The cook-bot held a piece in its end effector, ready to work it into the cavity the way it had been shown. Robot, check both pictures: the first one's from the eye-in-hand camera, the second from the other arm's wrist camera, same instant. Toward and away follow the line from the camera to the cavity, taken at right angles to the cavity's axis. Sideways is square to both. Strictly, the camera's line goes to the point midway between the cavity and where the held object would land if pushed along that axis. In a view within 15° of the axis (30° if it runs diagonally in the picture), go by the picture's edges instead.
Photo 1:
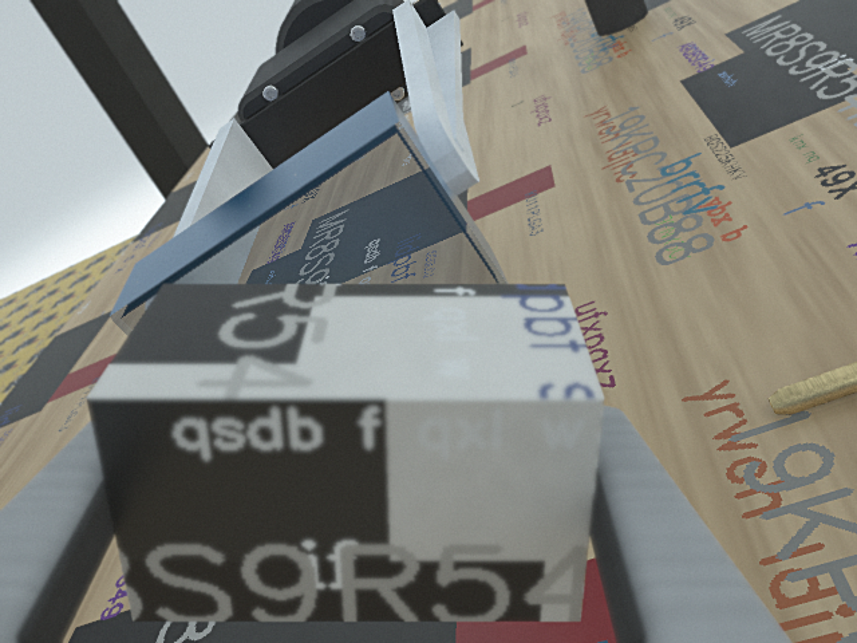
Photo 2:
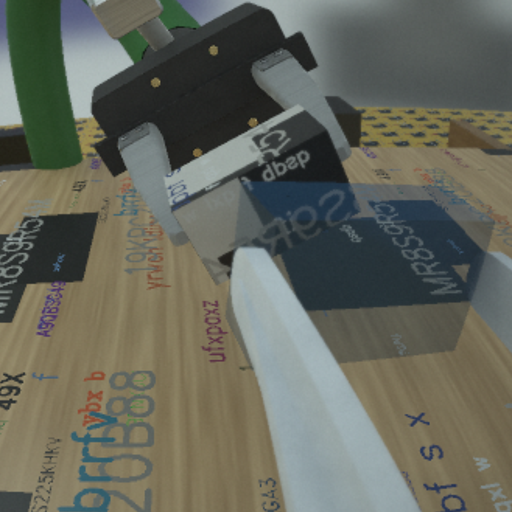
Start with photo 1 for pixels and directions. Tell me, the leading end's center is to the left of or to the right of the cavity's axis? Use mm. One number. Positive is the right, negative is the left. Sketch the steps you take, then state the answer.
Leading end at (367, 384), cavity at (316, 305)
Gap along the axis ≈ 32.5 mm
Pushed straight in, it lands at (358, 290)
Its miss has a component of 42.7 px to the right
Scale that way ≈ 5.71 px/mm
Offset = 42.7 / 5.71 = 7.5 mm
=> 7.5
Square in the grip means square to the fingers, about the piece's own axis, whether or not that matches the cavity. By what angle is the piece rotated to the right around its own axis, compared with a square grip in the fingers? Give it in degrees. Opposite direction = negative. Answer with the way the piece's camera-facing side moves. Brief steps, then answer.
Across its leading end, its midline runs from (178, 384) to (556, 384)
Square in the fingers, that would run from (178, 384) to (556, 384)
So it's rolled about 0°
=> 0
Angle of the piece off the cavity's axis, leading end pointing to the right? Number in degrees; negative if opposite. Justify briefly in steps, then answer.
Leading end at (367, 384)
20 mm back along its center line: (357, 468)
If it were straight, that would be at (376, 467)
The difference has a component of 19.0 px to the left
At about 8.25 px/mm, that's 19.0 / 8.25 = 2.3 mm
Its tail end leans asin(2.3 / 20) = 7° that way, so its leading end points to the right
=> 7
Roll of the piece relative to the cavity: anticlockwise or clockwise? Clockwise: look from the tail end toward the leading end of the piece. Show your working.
Across its leading end, its midline runs from (178, 384) to (556, 384)
Matched to the cavity, that would run from (219, 467) to (532, 291)
So it's rolled about 33° clockwise
=> Clockwise
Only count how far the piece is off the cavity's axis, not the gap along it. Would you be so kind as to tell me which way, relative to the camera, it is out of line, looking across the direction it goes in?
Toward the camera
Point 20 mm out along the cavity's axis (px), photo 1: (316, 359)
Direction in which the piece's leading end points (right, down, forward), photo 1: [0.00, -0.45, 0.89]
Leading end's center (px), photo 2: (270, 211)
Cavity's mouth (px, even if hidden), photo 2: (338, 250)
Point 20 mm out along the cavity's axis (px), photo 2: (309, 220)
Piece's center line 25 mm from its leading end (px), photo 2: (253, 180)
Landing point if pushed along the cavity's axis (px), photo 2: (312, 257)
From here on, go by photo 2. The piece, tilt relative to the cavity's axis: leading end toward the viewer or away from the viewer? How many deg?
Toward, 2°
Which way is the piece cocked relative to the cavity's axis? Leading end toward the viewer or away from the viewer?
Toward
